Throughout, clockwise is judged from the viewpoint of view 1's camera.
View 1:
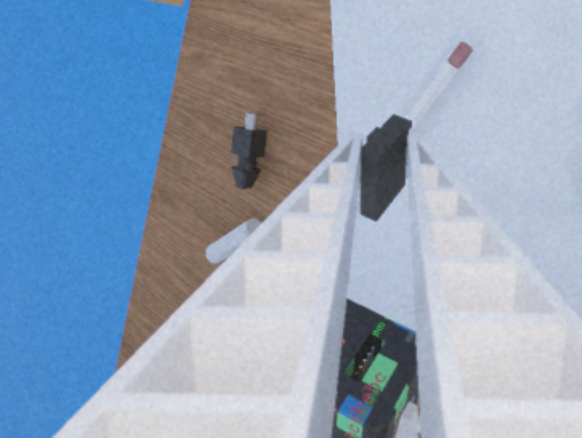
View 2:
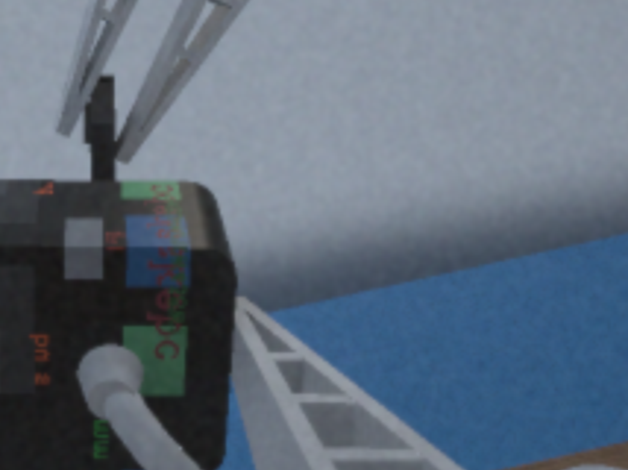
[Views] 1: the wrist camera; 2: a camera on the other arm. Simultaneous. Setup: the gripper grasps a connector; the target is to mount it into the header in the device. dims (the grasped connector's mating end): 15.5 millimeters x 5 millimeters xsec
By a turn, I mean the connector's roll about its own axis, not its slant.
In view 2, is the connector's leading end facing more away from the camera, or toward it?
Toward

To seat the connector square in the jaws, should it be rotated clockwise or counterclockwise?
Counterclockwise

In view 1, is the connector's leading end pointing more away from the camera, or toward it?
Away
